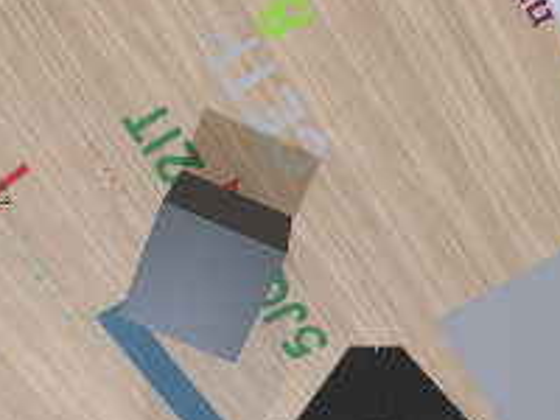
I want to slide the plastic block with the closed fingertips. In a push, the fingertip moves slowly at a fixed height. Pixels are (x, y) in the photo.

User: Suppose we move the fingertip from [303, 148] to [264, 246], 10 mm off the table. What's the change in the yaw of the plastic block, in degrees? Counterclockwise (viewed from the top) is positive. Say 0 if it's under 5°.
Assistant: -10
